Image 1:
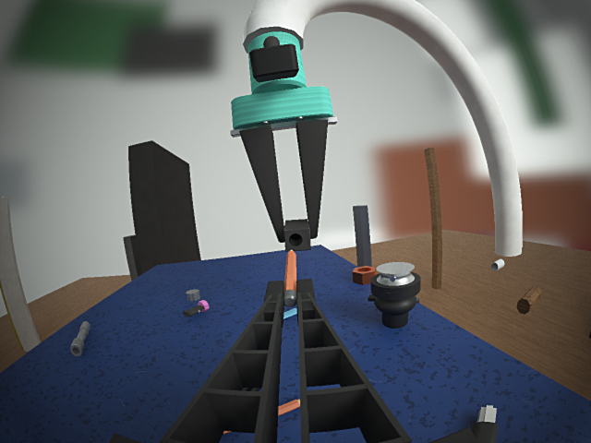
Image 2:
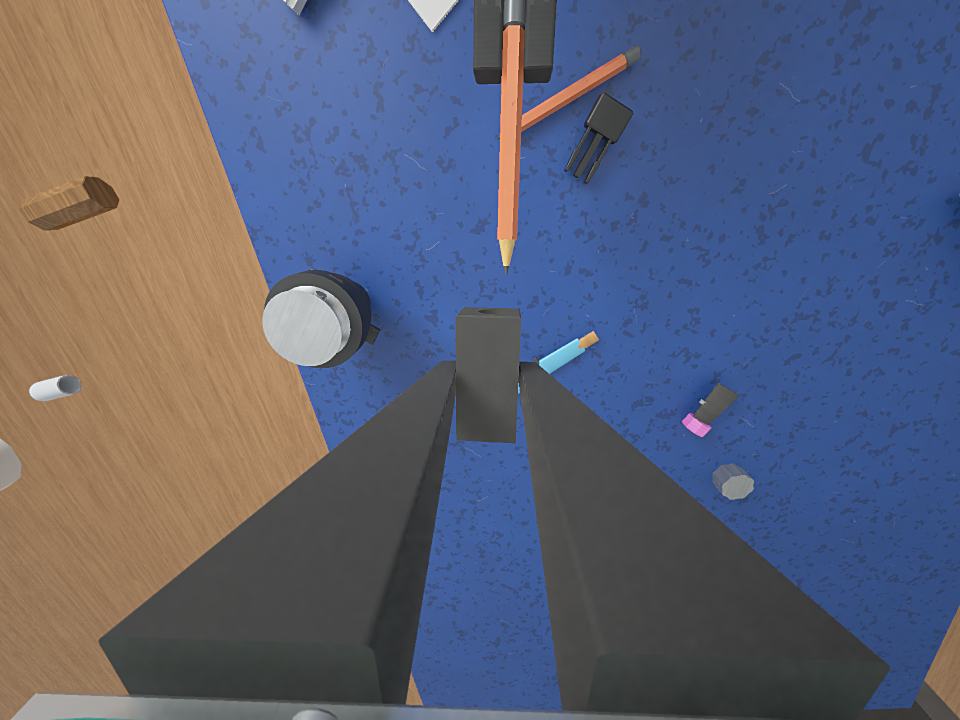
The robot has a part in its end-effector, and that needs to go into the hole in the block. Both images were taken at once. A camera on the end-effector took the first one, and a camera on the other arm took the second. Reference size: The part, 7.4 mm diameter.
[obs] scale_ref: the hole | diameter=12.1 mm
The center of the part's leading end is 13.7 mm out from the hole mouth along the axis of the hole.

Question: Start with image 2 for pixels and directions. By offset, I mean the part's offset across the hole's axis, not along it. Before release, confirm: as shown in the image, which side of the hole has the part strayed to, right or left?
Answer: Right

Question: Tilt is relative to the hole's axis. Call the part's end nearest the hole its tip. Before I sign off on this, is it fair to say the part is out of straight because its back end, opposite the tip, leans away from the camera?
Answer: Yes

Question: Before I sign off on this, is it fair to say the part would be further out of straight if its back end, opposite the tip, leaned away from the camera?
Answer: Yes

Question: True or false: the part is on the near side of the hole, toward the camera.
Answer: False

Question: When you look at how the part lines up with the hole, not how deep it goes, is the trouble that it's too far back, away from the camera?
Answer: Yes
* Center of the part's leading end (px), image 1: (291, 249)
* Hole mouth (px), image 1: (295, 239)
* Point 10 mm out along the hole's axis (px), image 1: (295, 242)
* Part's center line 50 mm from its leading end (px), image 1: (290, 273)
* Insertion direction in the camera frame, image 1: [0.00, -0.18, 0.98]
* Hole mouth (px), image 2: (494, 311)
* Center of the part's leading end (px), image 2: (506, 274)
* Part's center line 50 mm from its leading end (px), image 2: (510, 128)
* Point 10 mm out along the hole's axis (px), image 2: (495, 285)
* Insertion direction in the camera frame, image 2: [-0.01, 0.96, 0.28]
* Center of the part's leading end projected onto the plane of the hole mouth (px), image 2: (504, 310)
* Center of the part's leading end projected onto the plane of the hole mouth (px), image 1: (291, 245)

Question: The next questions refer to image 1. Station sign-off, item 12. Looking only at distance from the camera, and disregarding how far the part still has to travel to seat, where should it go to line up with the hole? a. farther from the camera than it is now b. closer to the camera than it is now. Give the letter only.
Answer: b

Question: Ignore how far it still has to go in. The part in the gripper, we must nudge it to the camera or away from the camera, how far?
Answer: To the camera, 5 mm.

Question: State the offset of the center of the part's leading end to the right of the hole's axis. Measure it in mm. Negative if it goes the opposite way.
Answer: -4

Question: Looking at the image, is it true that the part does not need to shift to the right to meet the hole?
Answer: No

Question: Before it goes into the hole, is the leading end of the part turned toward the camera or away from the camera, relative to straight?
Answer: toward

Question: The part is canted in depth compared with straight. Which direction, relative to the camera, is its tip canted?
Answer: Toward the camera
